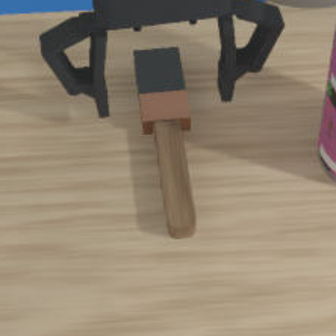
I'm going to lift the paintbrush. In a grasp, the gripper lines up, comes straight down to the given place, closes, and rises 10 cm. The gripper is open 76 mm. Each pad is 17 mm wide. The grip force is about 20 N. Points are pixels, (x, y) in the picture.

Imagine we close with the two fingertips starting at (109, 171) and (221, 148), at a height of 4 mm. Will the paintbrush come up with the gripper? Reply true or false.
true
